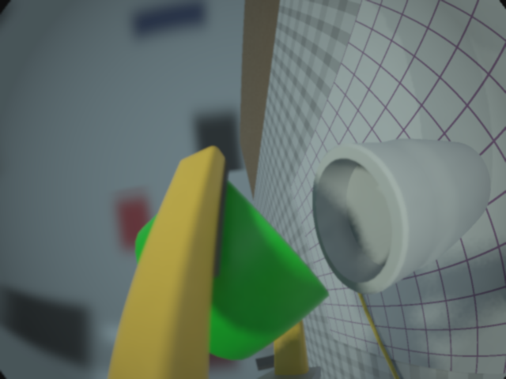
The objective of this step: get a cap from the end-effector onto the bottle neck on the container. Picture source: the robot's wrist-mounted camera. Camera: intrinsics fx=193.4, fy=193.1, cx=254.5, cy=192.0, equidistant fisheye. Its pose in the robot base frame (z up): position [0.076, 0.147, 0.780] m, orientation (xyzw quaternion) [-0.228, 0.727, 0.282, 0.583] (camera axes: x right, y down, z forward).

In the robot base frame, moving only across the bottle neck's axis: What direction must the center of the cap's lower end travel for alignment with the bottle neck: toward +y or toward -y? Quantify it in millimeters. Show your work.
Move toward the bottom of the picture ≈ 2.5 mm, along [-0.84, 0.55, 0.00]
Move further from the camera ≈ -9.1 mm, along [0.55, 0.84, 0.00]
y: 2.5 × 0.55 + -9.1 × 0.84 = -6.3 mm
Final answer: 6.3 mm -y
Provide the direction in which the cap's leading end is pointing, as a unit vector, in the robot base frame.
[0.36, -0.39, -0.84]
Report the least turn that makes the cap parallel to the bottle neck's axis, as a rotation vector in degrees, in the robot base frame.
[24, 22, 0]
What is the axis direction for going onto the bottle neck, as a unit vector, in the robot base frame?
[0.00, 0.00, -1.00]
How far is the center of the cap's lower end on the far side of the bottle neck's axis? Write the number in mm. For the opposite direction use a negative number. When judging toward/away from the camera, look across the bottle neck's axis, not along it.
9.1
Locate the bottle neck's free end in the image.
[345, 222]
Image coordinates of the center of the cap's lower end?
[268, 232]
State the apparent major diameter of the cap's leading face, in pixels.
174
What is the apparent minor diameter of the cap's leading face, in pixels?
10
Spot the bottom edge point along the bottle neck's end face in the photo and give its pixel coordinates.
[356, 291]
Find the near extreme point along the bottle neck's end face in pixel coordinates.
[399, 208]
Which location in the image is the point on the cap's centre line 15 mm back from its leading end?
[235, 260]
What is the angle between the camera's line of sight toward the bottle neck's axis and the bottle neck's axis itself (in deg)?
56
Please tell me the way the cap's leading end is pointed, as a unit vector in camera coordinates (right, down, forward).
[0.75, -0.65, 0.13]
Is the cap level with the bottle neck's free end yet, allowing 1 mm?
No
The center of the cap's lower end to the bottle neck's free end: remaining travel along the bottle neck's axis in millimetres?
25.5 mm
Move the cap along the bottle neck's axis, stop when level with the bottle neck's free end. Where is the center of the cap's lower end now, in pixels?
[331, 218]
